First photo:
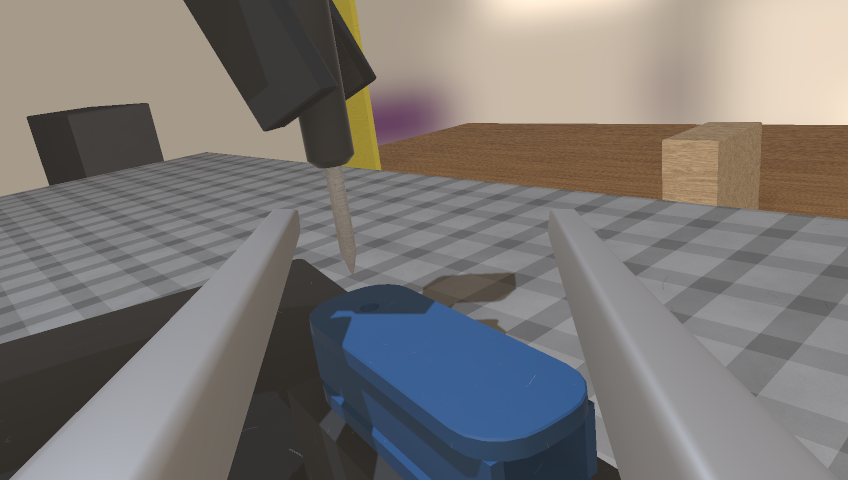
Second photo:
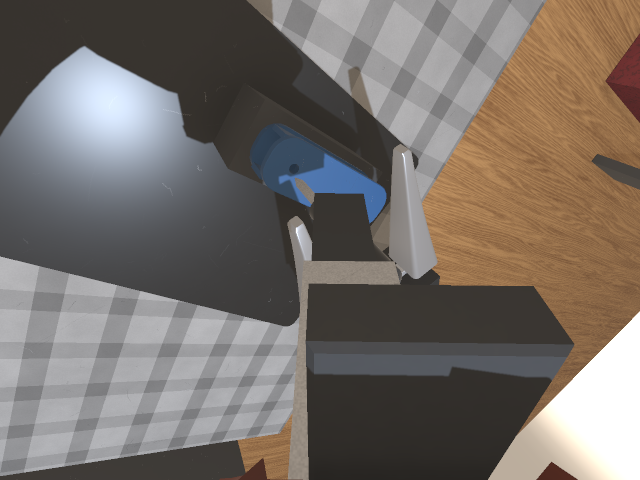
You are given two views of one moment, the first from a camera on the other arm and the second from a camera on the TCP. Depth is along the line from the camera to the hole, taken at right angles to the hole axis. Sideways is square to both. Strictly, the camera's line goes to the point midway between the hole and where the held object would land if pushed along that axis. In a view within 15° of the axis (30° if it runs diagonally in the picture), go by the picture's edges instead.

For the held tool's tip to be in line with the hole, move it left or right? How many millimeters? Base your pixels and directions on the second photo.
2.8 mm right

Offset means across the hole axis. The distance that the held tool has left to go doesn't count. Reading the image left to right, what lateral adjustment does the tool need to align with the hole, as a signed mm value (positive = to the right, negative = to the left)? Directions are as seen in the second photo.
+2.8 mm

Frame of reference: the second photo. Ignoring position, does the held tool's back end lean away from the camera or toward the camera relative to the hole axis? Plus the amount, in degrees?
0.5° away

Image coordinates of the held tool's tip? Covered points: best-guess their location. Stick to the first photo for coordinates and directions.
(352, 273)

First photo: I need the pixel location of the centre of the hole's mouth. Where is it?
(369, 307)

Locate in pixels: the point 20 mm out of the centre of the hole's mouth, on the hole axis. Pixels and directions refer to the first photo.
(357, 240)

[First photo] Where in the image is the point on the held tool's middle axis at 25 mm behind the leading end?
(336, 186)

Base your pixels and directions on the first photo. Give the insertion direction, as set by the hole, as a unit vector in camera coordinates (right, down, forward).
[0.13, 0.94, 0.31]

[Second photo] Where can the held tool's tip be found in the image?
(295, 178)

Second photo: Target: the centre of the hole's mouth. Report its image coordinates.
(294, 168)

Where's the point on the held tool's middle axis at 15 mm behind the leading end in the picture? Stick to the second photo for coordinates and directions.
(306, 191)

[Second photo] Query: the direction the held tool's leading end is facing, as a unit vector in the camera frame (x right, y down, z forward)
[-0.41, -0.54, 0.74]

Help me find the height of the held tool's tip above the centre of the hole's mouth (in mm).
10.3

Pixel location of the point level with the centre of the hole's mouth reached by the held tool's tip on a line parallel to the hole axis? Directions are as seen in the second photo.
(288, 170)

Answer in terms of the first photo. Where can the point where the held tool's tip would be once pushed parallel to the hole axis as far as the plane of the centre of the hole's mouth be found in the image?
(358, 307)

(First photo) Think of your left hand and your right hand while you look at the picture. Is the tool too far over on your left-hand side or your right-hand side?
It's too far over on the left-hand side.

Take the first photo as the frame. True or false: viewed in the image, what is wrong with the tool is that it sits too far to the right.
False
